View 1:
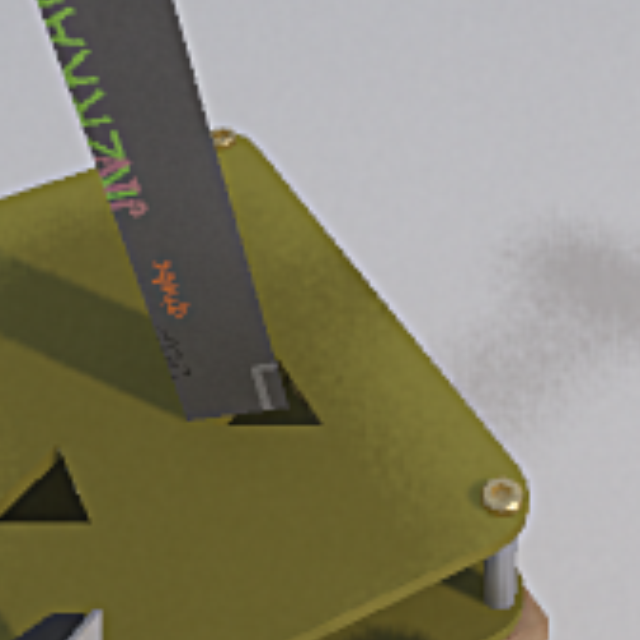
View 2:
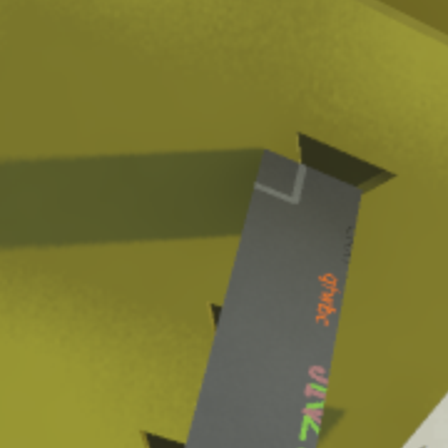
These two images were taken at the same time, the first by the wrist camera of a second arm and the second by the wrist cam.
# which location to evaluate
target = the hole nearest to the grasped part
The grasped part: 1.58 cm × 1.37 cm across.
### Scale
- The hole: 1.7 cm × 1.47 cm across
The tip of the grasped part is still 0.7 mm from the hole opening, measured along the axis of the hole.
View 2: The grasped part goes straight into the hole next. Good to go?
Not yet. Tilt the grasped part's rear end 7° right, pivoting on its tip. Twist it 4° clockwise, as seen from its rear end. Move the grasped part 4.5 mm right and 2.0 mm toward the camera. Then push it straight in.

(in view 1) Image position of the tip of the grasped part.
(239, 394)

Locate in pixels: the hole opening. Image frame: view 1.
(270, 401)

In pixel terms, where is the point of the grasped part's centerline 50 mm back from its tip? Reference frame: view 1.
(150, 111)

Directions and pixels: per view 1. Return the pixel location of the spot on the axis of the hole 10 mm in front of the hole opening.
(263, 355)

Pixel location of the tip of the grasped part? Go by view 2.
(303, 191)

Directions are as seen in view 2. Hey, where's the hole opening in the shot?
(333, 178)

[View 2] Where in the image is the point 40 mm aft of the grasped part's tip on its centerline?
(260, 384)

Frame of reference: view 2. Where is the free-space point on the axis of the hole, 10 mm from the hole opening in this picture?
(332, 221)

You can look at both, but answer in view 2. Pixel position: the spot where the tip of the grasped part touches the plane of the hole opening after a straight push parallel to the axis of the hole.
(303, 188)

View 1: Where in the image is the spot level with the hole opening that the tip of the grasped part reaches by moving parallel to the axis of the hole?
(240, 397)
